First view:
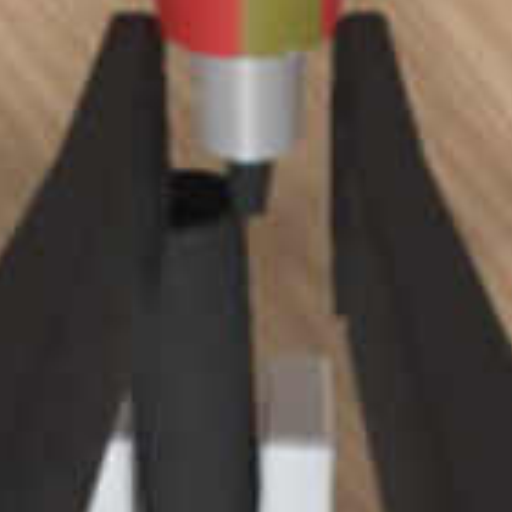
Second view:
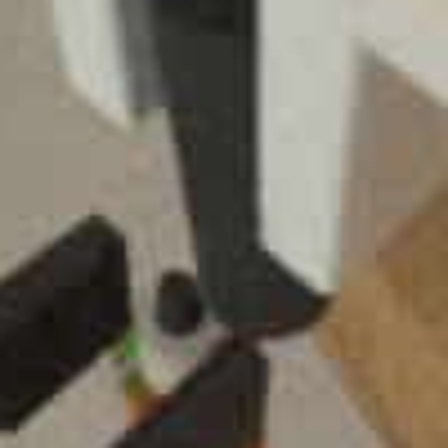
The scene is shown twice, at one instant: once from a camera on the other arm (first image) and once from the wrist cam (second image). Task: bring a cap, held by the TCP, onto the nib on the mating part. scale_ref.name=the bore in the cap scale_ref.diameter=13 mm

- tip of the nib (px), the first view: (250, 209)
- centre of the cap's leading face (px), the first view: (179, 197)
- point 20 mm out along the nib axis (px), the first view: (251, 362)
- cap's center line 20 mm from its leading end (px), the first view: (190, 344)
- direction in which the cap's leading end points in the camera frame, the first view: [-0.06, -0.92, -0.40]
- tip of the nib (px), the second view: (174, 283)
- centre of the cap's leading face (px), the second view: (268, 280)
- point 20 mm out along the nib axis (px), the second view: (158, 194)
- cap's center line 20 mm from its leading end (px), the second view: (260, 184)
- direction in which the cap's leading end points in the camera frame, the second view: [0.04, 0.42, 0.91]
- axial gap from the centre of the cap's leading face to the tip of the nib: 2 mm
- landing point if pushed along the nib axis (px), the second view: (268, 288)
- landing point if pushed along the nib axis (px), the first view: (178, 180)
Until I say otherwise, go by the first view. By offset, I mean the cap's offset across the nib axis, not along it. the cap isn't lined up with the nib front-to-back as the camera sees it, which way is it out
back, away from the camera
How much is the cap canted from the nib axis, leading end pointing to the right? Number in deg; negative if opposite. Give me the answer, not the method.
-2
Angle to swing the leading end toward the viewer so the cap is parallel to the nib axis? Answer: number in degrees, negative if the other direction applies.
0
